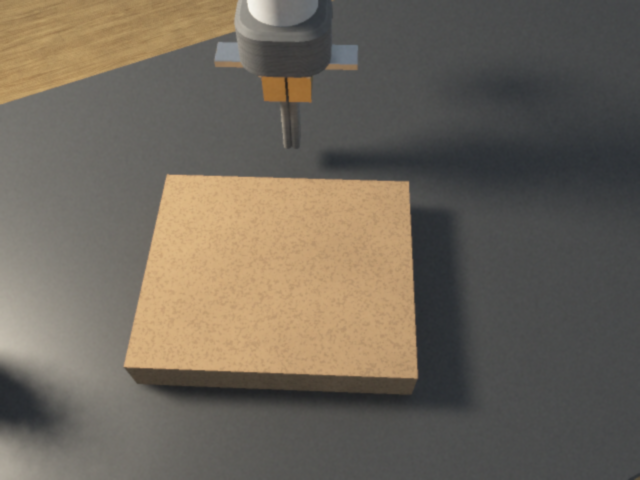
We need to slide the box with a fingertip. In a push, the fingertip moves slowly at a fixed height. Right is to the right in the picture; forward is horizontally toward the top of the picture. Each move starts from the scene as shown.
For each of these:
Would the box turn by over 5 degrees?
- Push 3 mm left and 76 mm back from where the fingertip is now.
No
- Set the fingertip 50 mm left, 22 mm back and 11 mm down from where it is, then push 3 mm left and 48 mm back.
Yes
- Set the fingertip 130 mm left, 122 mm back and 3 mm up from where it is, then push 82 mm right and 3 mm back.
No
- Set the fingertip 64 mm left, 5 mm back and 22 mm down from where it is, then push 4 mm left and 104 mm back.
Yes
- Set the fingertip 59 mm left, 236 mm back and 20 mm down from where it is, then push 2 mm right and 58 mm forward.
Yes
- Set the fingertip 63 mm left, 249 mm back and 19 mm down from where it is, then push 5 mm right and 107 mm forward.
Yes
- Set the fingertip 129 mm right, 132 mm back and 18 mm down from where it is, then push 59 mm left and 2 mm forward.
No
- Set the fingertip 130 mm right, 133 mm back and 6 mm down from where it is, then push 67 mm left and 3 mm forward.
No
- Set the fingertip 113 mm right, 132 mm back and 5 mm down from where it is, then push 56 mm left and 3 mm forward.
No
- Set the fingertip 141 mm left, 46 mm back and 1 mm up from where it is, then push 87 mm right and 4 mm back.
Yes
